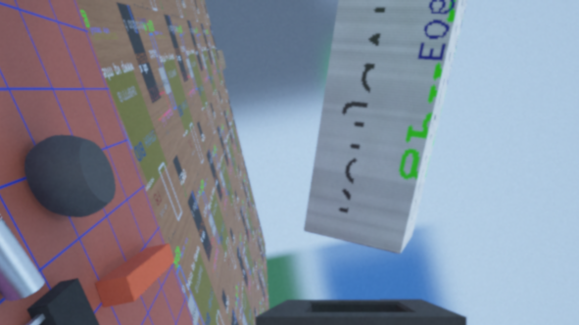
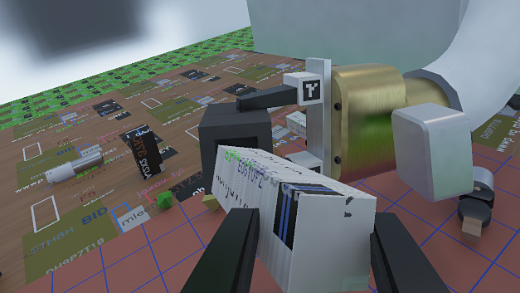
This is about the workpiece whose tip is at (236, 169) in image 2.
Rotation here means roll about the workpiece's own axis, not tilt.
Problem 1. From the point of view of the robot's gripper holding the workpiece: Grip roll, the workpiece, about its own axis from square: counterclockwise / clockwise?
Clockwise

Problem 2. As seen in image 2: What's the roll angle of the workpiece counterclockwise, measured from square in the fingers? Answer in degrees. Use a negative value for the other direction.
-9

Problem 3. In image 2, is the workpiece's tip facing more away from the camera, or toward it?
Away

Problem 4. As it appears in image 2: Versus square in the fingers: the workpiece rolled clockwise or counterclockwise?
Clockwise
